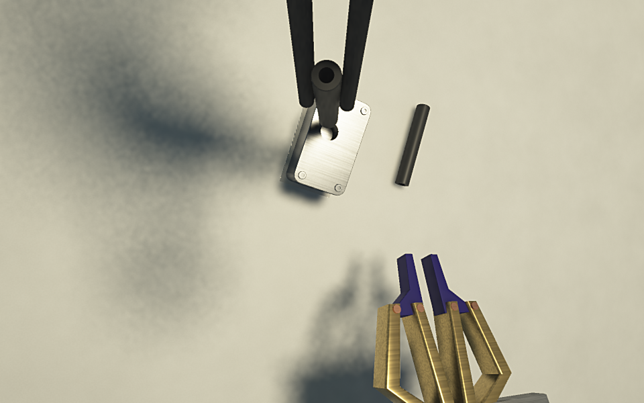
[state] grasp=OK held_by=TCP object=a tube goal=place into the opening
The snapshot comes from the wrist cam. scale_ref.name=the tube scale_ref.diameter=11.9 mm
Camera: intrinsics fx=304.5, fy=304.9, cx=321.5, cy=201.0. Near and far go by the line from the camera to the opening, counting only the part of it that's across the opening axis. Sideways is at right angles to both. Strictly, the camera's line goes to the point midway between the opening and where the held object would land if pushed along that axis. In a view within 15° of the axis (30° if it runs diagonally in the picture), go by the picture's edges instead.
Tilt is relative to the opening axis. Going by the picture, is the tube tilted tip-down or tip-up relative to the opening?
tip-down
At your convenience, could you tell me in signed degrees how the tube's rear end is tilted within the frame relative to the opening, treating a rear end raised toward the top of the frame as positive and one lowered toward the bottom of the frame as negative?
+10°
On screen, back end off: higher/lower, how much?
Higher, 10°
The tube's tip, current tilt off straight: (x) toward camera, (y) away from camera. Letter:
y
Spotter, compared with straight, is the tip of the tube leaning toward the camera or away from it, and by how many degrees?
Away from the camera, 12°
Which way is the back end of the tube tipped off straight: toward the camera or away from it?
The back end is tipped toward the camera.
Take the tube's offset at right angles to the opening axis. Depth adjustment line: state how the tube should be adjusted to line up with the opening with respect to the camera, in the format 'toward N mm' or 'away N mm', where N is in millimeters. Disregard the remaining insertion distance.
away 1.8 mm
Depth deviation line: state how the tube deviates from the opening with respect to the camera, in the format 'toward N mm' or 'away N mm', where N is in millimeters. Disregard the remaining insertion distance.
toward 1.8 mm
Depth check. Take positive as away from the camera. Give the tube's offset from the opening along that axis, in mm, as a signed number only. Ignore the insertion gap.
-1.8
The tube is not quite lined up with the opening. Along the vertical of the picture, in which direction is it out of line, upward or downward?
Upward
